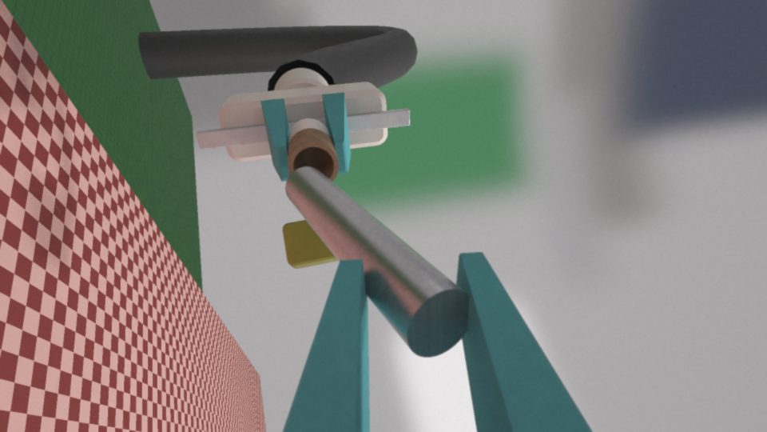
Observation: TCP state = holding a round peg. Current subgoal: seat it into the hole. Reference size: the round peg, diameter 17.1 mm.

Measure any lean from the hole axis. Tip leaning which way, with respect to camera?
Away from the camera.
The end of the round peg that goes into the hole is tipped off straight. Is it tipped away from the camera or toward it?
away
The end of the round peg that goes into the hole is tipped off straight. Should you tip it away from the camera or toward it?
toward
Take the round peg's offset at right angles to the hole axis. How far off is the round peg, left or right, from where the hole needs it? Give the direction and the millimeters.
4.5 mm left
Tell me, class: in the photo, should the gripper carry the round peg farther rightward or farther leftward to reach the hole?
It should carry it farther rightward.
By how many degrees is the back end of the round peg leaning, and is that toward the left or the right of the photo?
15.3°, toward the right.
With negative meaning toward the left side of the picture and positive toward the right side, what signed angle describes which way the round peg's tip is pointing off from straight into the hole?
-15.3°
